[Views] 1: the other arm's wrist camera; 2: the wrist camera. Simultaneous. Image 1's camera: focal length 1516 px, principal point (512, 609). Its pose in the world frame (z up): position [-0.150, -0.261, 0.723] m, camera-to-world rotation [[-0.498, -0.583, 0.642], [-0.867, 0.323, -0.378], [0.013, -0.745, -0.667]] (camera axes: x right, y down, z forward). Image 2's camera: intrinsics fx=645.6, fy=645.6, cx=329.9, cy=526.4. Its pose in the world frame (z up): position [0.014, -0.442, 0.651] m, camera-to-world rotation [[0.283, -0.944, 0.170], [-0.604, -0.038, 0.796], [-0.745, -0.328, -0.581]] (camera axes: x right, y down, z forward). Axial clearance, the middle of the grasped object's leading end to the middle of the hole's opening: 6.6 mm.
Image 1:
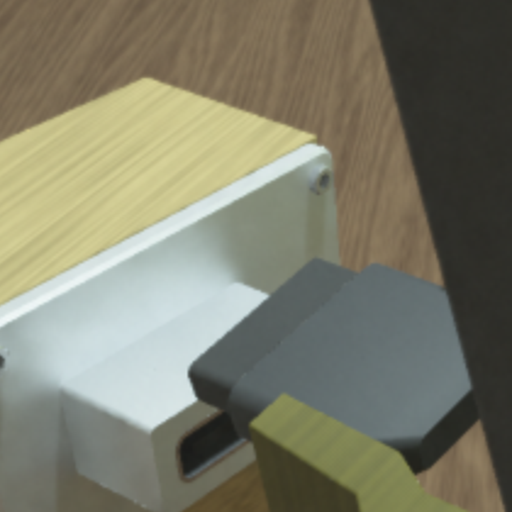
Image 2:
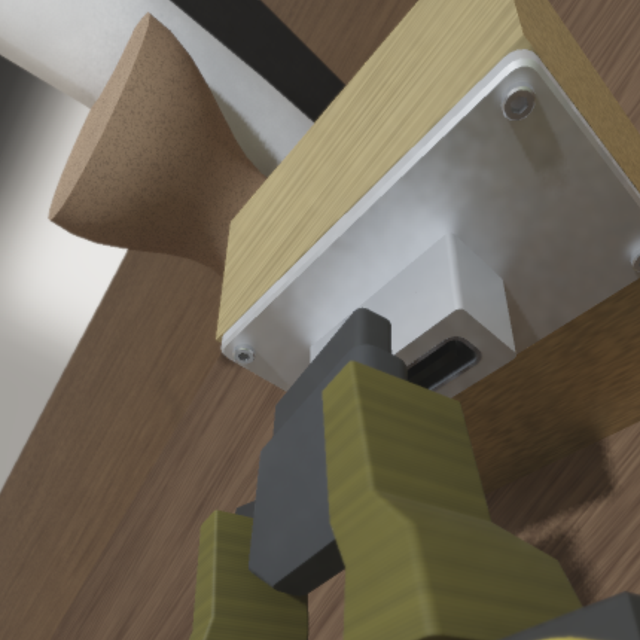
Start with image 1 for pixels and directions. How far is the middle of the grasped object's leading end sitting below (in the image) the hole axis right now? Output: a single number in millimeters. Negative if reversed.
-15.1
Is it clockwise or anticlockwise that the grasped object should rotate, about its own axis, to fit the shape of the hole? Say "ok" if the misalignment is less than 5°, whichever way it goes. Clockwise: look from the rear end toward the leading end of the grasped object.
Clockwise
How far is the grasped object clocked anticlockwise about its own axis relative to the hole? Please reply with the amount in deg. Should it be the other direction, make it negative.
10
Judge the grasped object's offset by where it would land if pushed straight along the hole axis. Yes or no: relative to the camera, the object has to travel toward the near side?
No
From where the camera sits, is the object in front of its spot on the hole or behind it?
in front
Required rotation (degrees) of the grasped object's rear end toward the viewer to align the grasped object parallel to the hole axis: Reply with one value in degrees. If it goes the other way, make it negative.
-1
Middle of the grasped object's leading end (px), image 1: (258, 327)
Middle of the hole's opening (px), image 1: (249, 416)
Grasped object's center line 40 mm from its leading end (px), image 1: (443, 401)
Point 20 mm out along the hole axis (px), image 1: (332, 454)
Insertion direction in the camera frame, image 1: [-0.81, -0.40, 0.43]
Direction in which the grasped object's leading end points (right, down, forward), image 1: [-0.81, -0.38, 0.45]
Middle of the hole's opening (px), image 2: (405, 389)
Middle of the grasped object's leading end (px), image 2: (328, 368)
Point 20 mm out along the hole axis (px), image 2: (410, 462)
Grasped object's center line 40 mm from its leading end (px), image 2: (321, 543)
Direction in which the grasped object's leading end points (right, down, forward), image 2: [0.03, -0.87, 0.50]
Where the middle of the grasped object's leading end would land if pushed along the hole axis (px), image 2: (328, 344)
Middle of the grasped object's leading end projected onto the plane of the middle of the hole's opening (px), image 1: (230, 315)
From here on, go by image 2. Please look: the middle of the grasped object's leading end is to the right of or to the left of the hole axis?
Left
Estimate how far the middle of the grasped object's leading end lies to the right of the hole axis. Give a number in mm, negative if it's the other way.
-16.2
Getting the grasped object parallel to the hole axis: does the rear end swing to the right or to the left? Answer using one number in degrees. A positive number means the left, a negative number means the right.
-1
